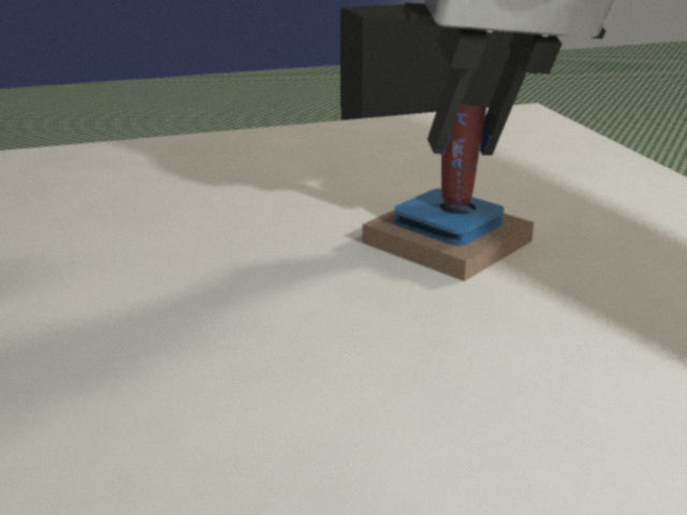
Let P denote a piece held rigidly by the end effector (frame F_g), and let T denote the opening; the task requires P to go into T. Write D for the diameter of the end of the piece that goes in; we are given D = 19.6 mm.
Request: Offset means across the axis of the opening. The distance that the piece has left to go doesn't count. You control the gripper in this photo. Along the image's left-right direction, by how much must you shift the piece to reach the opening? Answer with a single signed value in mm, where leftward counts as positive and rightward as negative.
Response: -1.2 mm
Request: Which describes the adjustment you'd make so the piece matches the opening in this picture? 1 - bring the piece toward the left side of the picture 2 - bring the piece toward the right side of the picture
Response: 2
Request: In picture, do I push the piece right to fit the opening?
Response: Yes
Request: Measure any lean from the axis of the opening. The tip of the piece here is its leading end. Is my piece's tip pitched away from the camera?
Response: No.
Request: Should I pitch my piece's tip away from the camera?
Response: Yes.
